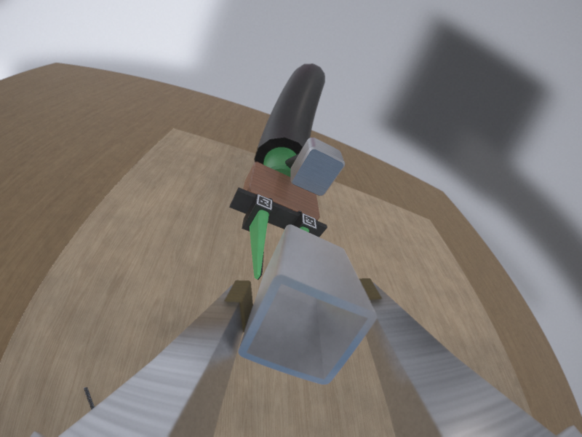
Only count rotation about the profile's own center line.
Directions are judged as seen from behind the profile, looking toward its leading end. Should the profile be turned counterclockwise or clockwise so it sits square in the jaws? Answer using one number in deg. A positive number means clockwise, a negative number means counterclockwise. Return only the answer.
-26
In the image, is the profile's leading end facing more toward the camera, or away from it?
Away
